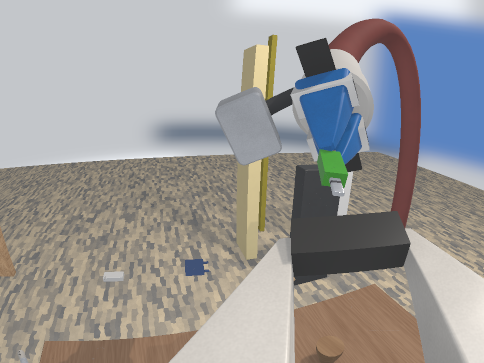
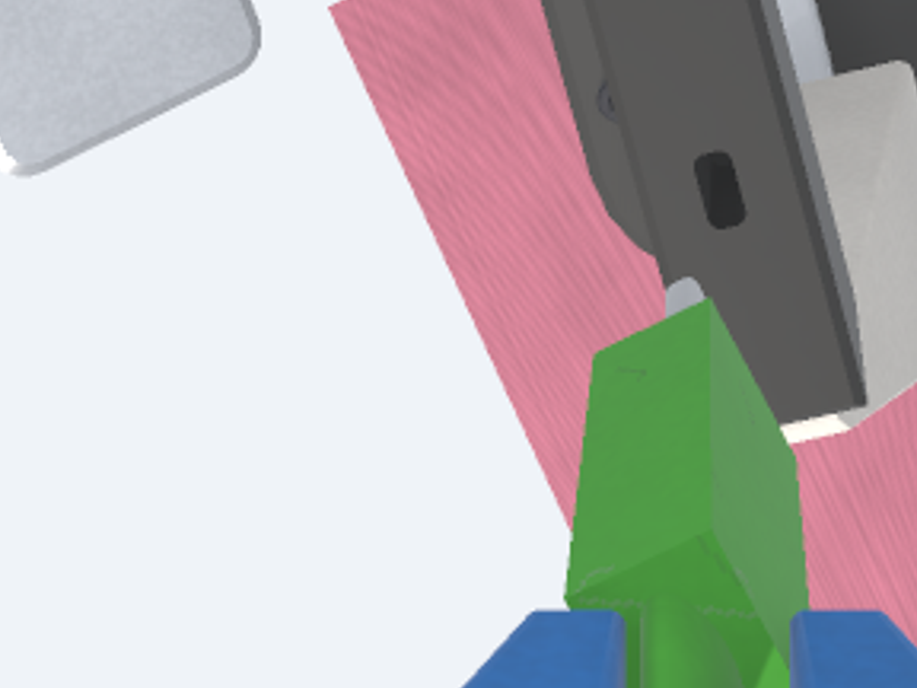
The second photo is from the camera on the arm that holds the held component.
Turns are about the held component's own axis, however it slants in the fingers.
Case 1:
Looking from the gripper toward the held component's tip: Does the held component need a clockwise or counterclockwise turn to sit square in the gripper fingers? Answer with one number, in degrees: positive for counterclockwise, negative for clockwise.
-27
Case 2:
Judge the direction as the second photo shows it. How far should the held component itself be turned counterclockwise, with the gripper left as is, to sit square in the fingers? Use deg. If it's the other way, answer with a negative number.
-27
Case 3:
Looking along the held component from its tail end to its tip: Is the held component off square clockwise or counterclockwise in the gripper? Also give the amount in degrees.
Counterclockwise, 27°
